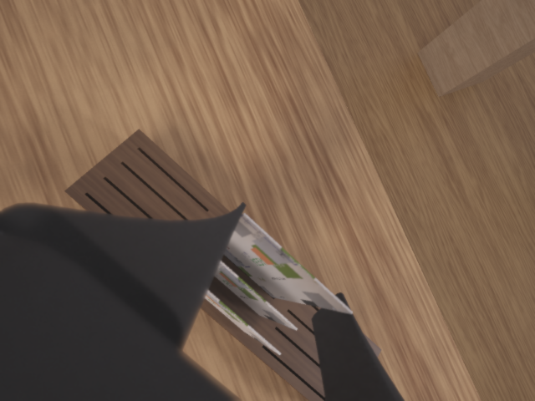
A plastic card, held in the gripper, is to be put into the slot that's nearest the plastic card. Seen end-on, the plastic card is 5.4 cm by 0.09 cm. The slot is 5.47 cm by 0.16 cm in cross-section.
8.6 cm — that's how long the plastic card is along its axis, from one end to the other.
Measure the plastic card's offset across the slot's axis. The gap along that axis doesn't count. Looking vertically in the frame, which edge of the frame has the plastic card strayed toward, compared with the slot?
The top edge

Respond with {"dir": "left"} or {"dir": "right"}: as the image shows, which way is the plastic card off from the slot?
{"dir": "left"}

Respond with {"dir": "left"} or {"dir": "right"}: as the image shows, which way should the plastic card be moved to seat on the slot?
{"dir": "right"}

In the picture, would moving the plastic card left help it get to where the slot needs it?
No
